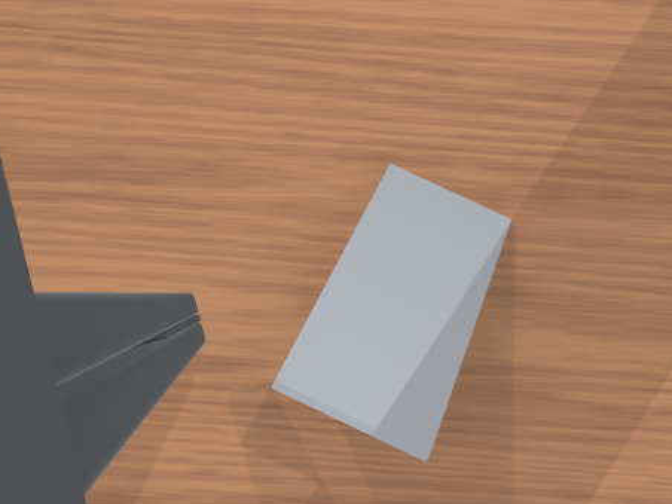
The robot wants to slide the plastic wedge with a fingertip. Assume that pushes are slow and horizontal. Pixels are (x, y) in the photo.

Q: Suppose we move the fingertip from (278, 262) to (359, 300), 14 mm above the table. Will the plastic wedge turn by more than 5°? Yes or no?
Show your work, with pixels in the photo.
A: In the photo, it goes mostly right.
The center of mass is at (393, 318).
The push's line passes through the center of mass.
Pushing right, through the center of mass, slides it with almost no turn.
Answer: No
